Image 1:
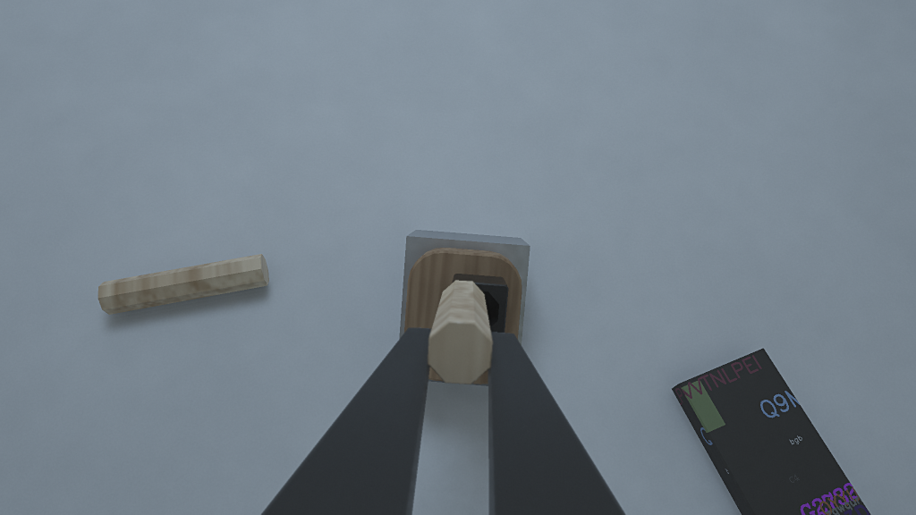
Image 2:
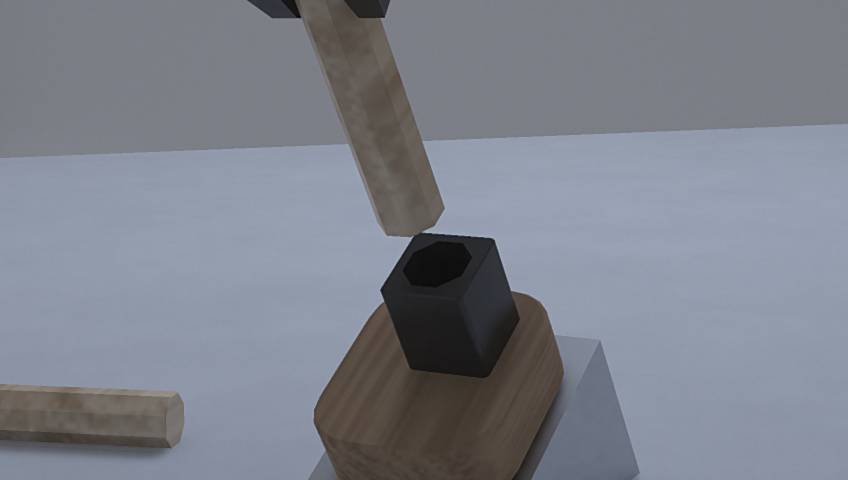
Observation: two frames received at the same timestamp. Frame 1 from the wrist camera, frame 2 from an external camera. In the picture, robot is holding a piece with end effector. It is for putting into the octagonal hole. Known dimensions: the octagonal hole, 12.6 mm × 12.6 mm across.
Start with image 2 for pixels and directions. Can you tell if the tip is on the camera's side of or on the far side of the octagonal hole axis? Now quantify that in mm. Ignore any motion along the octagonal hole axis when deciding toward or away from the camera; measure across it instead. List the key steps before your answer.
Tip at (411, 216), octagonal hole at (437, 263)
Gap along the axis ≈ 7.8 mm
Pushed straight in, it lands at (422, 248)
Its miss has a component of 19.8 px away from the camera
Scale that way ≈ 3.23 px/mm
Offset = 19.8 / 3.23 = 6.1 mm
Answer: 6.1 mm to the far side

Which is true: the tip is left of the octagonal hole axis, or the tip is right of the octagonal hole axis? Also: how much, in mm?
1.6 mm left

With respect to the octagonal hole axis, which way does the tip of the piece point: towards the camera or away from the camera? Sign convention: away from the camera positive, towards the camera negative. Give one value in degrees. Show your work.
If it were straight, the piece would be seen about 54° from end-on
It's seen about 54° from end-on
Its back end leans 54 - 54 = 0°
Answer: 0
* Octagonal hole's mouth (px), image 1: (478, 311)
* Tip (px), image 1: (462, 301)
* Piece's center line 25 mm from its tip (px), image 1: (462, 317)
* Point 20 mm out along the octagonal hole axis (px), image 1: (479, 324)
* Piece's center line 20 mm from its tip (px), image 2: (381, 131)
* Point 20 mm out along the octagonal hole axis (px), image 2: (407, 180)
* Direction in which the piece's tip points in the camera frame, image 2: [0.27, 0.76, 0.60]
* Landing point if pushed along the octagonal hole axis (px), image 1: (463, 297)
